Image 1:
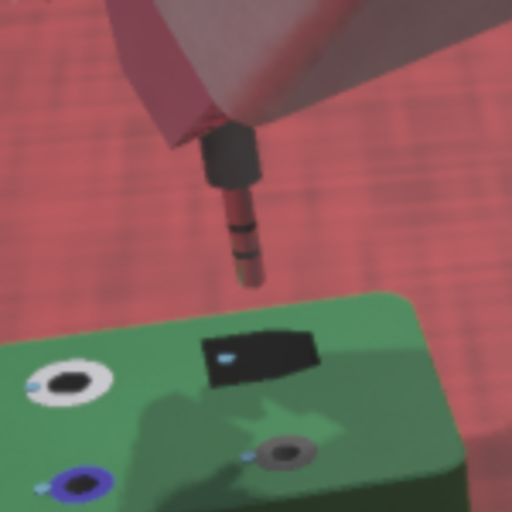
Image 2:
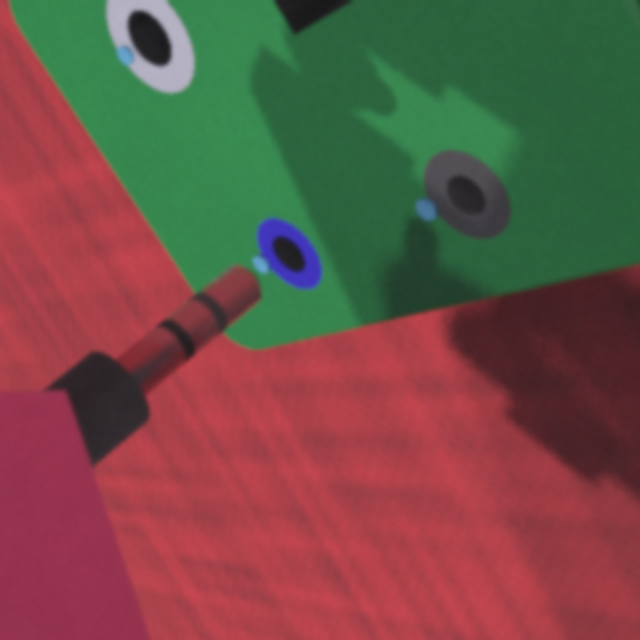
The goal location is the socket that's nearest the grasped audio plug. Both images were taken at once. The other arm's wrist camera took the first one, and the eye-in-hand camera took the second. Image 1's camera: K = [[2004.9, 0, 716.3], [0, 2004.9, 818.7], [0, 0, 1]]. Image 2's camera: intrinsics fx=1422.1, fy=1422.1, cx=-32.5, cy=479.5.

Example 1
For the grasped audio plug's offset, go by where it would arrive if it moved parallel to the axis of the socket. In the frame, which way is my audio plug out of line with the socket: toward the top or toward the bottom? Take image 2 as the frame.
top
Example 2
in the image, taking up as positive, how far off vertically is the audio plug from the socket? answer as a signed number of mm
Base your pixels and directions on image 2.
+6 mm
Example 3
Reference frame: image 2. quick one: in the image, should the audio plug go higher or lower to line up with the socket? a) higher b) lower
b
